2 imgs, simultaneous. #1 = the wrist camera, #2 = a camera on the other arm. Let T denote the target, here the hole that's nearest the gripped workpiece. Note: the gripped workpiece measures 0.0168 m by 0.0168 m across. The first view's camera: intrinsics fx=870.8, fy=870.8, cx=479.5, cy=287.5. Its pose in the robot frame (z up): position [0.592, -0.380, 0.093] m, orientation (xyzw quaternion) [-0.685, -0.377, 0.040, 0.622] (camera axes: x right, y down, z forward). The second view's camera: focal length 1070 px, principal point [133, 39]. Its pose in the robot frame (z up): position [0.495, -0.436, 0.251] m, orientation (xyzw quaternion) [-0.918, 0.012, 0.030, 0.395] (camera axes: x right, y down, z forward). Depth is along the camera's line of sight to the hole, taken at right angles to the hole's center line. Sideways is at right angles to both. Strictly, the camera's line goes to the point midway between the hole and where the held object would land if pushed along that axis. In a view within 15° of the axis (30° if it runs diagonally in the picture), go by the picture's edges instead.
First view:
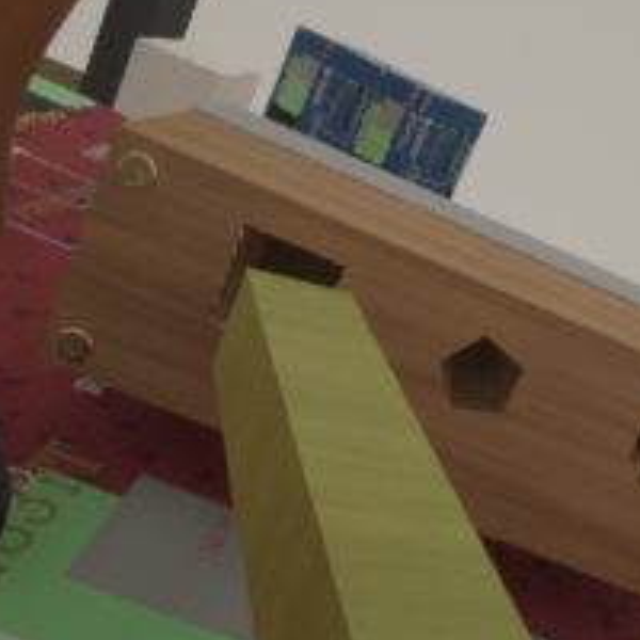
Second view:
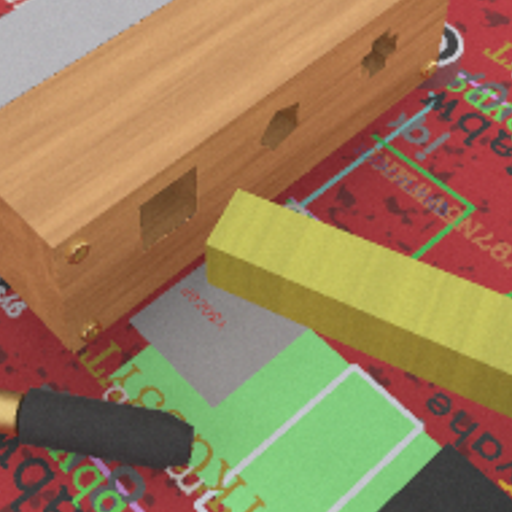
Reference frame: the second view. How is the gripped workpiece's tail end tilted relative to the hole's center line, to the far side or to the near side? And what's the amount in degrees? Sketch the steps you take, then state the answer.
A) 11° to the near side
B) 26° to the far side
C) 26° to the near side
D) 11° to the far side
If it were straight, the gripped workpiece would be seen about 65° from end-on
It's seen about 76° from end-on
Its tail end leans 76 - 65 = 11° to the far side, so its tip points to the near side
Final answer: D
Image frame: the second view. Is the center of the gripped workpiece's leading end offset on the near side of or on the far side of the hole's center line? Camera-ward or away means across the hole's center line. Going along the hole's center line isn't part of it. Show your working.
The second view: tip at [222, 236], hole at [169, 209]
The first view: tip at [282, 329], hole at [276, 292]
Let g be the gap along the axis, d the offset away from the second view's camera, and s the offset downward in the second view
s ≈ -3.4 mm
In the second view it looks 13.3 mm out along the axis: 0.88 g + 0.47 d = 13.3
In the first view it looks 4.0 mm across the axis (right is positive): 0.63 d - 0.78 s = 4.0
Solving: g = 14.0 mm, d = 2.1 mm
Final answer: far side
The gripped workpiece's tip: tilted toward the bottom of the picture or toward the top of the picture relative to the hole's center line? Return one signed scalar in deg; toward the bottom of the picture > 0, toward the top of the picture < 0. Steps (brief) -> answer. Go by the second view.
Tip at [222, 236]
50 mm back along its center line: [431, 324]
If it were straight, that would be at [390, 381]
The difference has a component of 71.2 px toward the top of the picture
At about 4.74 px/mm, that's 71.2 / 4.74 = 15.0 mm
Its tail end leans asin(15.0 / 50) = 17° that way, so its tip points toward the bottom of the picture
Final answer: 17
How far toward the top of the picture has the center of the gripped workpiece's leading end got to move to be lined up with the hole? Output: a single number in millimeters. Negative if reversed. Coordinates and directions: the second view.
-3.4
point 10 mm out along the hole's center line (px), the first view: [264, 309]
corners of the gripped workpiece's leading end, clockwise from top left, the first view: [246, 267], [351, 293], [315, 385], [212, 365]
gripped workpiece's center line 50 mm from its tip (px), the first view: [349, 535]
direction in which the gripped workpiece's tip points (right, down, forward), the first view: [-0.34, -0.40, 0.85]
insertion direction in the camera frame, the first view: [-0.03, -0.26, 0.97]
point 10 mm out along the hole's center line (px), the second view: [198, 234]
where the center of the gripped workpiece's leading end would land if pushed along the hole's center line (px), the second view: [182, 201]
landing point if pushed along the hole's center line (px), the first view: [297, 304]
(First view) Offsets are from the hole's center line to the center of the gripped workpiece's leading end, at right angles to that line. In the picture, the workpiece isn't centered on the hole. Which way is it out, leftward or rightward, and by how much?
Rightward, 3.4 mm
